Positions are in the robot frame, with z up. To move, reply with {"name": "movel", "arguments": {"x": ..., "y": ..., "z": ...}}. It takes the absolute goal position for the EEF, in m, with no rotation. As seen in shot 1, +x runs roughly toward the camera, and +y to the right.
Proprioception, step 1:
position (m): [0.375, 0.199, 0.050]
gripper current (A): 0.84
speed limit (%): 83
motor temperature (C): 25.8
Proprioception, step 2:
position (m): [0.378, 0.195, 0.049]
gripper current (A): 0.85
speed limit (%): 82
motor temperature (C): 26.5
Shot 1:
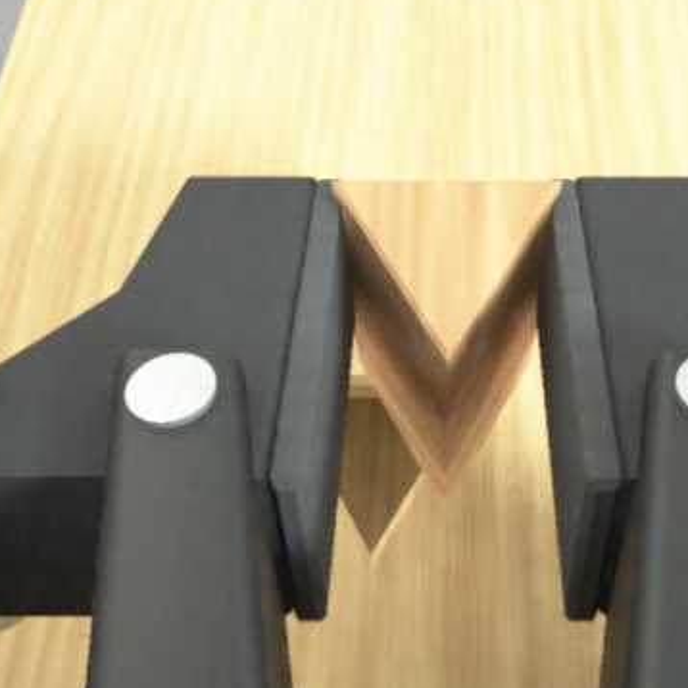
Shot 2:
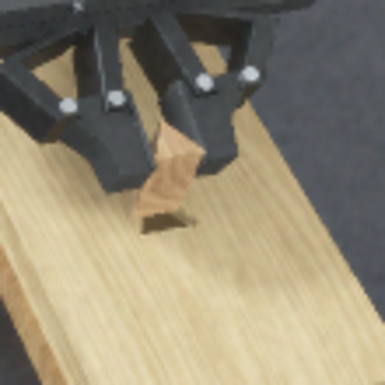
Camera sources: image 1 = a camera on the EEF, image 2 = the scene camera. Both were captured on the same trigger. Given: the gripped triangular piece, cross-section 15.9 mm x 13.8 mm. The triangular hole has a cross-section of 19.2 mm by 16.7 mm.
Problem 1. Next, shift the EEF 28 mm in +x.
{"name": "movel", "arguments": {"x": 0.406, "y": 0.195, "z": 0.049}}
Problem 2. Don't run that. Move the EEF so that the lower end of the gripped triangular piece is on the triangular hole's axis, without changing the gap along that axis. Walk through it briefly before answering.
Now at [0.378, 0.195, 0.049]
Move by [0.000, -0.007, 0.000]
x: 0.378 + 0.000 = 0.378
y: 0.195 - 0.007 = 0.188
z: 0.049 + 0.000 = 0.049
Answer: {"name": "movel", "arguments": {"x": 0.378, "y": 0.188, "z": 0.049}}
